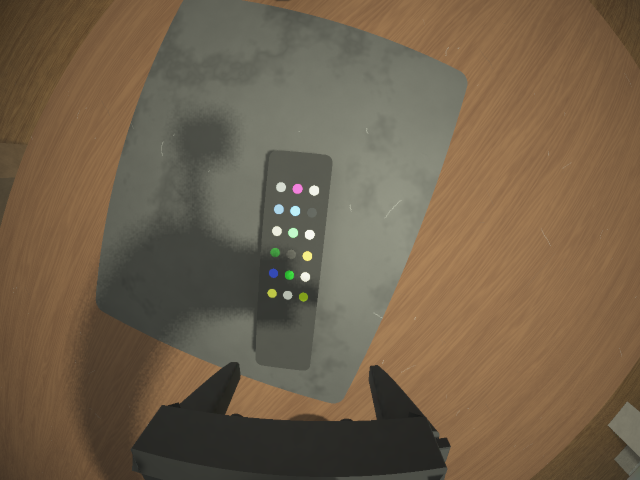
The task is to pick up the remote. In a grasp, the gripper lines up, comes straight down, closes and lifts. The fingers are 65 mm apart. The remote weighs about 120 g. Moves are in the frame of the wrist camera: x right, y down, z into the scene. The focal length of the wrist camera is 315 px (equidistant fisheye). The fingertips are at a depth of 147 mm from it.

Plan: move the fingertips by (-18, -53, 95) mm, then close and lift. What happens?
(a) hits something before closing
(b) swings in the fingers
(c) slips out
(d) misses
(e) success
e

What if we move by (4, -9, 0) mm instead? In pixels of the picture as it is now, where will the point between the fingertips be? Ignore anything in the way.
(310, 357)

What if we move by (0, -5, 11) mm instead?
(304, 357)

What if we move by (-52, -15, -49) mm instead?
(158, 378)

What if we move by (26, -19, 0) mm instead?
(357, 336)

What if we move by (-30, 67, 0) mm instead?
(253, 468)

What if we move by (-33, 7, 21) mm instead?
(249, 367)

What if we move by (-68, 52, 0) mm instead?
(190, 441)

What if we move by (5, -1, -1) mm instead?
(314, 371)
